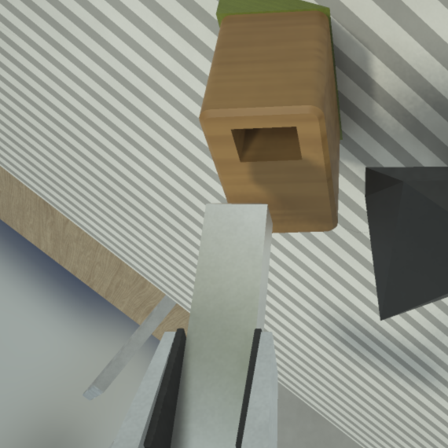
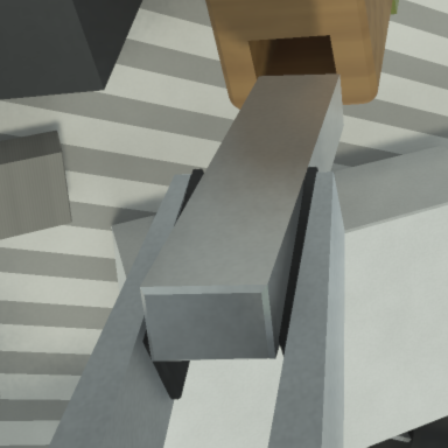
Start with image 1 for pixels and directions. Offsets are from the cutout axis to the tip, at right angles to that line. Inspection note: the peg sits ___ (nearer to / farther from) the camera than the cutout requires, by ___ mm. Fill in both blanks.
Farther from, 6 mm
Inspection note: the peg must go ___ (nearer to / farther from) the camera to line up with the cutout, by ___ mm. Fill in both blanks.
Nearer to, 6 mm
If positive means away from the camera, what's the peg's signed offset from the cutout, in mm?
+6 mm
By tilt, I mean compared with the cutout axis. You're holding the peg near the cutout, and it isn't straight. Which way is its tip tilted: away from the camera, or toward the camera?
toward
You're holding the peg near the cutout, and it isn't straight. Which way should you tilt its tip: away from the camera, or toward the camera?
away
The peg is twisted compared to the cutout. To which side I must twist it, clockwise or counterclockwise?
Counterclockwise
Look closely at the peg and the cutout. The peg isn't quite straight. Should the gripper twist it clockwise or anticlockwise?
anticlockwise
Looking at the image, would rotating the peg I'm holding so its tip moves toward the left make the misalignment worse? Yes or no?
Yes
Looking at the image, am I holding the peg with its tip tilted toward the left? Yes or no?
Yes
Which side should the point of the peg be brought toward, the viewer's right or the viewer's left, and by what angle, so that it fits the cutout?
The viewer's right, 2°
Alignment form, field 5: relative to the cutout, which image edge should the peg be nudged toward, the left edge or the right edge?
Right edge
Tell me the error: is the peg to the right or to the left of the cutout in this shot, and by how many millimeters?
To the left, 5 millimeters
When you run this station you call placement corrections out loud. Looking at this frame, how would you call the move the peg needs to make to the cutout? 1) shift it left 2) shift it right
2
